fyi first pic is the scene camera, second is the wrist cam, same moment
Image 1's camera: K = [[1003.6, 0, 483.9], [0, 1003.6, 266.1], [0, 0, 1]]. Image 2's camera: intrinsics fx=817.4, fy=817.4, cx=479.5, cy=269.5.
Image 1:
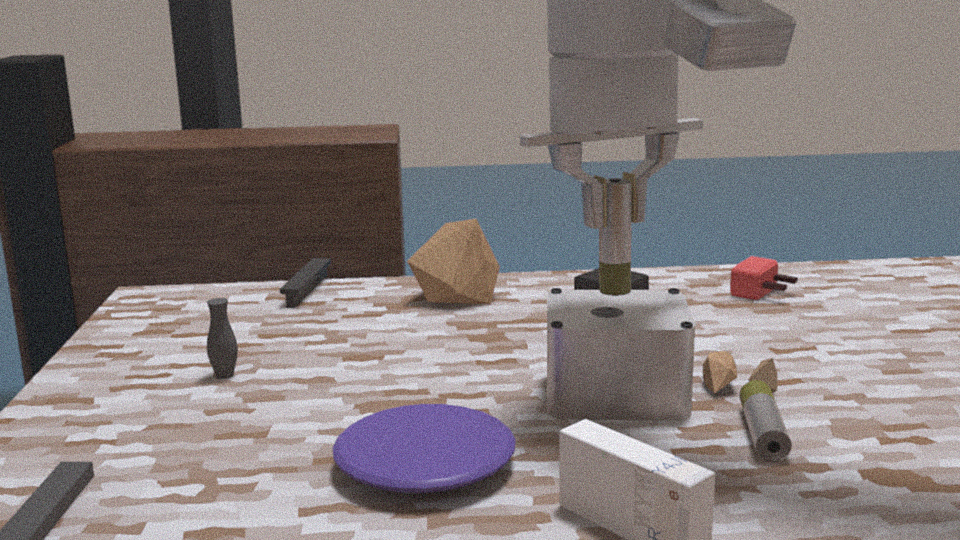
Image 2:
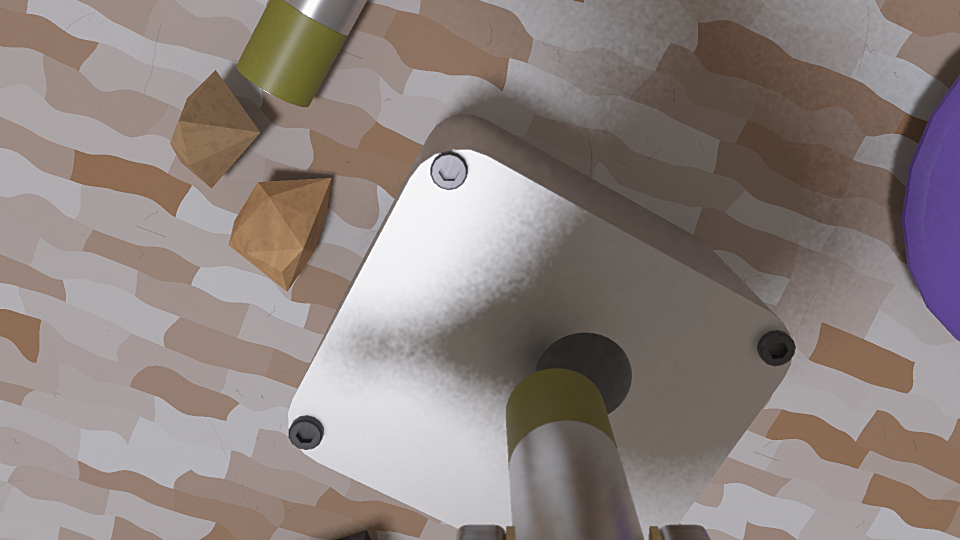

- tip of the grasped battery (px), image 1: [615, 291]
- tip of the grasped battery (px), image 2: [554, 412]
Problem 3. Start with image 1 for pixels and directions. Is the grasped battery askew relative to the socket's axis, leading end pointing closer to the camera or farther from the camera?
closer
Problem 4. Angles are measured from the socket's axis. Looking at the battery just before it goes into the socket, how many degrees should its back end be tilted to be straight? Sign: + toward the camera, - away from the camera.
+1.5°
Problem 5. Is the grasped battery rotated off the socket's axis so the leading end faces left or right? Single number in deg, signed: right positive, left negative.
+1.0
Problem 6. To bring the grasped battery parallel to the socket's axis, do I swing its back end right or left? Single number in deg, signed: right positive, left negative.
+1.0
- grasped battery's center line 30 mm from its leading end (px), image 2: [572, 511]
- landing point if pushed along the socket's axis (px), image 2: [550, 386]
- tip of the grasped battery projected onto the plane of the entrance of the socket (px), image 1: [614, 309]
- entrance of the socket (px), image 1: [606, 312]
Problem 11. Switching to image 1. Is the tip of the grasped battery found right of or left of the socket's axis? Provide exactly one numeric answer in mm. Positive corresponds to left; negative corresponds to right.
-4.5
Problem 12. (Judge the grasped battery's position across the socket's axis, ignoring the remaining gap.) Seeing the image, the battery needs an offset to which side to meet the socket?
The left
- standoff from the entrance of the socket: 11.0 mm
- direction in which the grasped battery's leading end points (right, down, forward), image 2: [0.00, -0.33, 0.94]
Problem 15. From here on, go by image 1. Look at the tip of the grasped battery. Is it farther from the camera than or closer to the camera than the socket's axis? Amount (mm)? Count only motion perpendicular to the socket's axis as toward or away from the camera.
farther, 5.0 mm
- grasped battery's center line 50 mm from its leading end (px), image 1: [615, 207]
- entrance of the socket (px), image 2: [583, 377]
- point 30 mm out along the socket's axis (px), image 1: [607, 262]
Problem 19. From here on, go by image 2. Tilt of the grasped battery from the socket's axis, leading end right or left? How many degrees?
right, 0.4 deg
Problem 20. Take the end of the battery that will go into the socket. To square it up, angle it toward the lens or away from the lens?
Away from the lens
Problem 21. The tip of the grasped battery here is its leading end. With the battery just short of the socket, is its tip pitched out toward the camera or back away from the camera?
Out toward the camera
